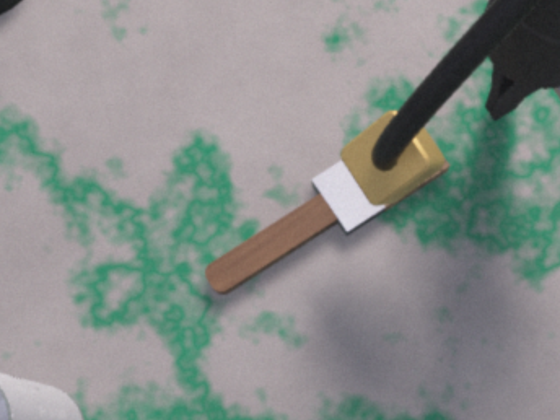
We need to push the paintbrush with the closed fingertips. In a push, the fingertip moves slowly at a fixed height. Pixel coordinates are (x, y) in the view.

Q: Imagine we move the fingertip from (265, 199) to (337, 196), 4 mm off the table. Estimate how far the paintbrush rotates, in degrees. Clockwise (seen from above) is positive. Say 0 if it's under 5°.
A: 0
